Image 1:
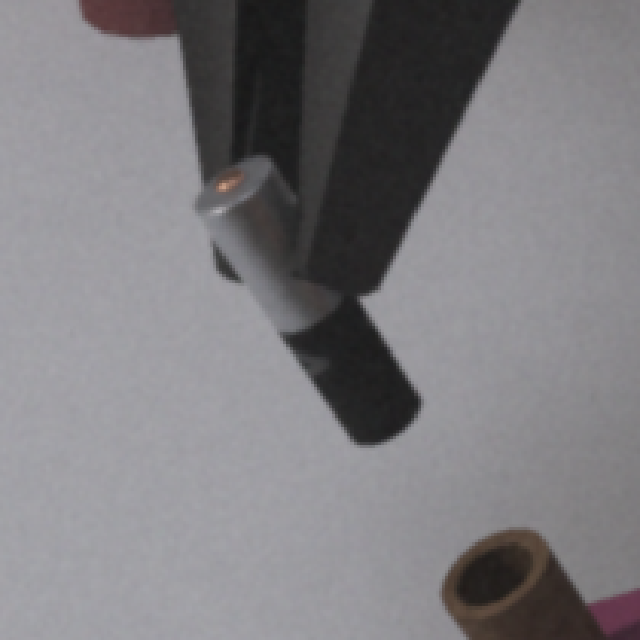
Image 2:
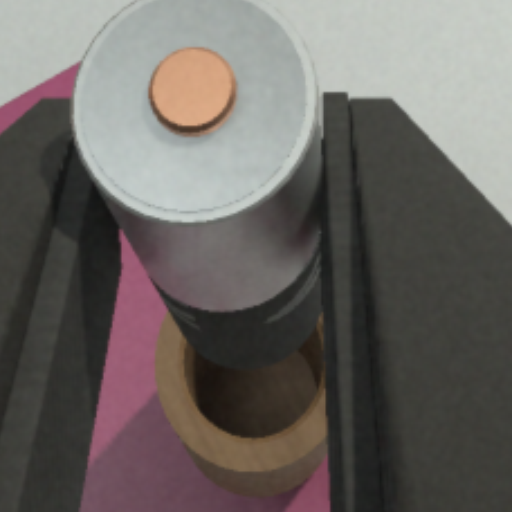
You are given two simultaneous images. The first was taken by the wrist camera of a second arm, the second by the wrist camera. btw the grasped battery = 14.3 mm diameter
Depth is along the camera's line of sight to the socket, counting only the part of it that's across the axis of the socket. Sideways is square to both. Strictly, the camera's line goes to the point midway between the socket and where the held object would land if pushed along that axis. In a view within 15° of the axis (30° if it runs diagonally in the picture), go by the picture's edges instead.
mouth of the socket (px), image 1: (493, 572)
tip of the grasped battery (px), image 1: (386, 419)
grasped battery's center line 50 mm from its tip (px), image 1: (231, 183)
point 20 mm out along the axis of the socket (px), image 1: (443, 500)
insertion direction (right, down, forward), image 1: [0.47, 0.65, 0.59]
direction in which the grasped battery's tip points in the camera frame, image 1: [0.44, 0.65, 0.62]
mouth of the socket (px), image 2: (253, 358)
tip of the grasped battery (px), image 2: (247, 283)
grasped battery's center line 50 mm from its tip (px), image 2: (194, 95)
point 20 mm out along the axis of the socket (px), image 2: (249, 325)
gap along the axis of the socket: 40.3 mm
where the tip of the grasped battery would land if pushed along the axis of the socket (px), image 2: (255, 358)
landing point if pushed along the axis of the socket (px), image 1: (492, 572)
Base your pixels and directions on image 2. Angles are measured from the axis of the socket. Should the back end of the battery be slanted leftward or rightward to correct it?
It should be slanted rightward.
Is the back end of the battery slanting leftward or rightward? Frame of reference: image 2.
It slants leftward.
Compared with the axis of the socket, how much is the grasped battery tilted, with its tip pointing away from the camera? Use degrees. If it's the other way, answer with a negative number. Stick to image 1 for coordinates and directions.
2
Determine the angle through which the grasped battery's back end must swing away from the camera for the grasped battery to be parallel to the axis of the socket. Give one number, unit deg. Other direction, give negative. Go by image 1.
2
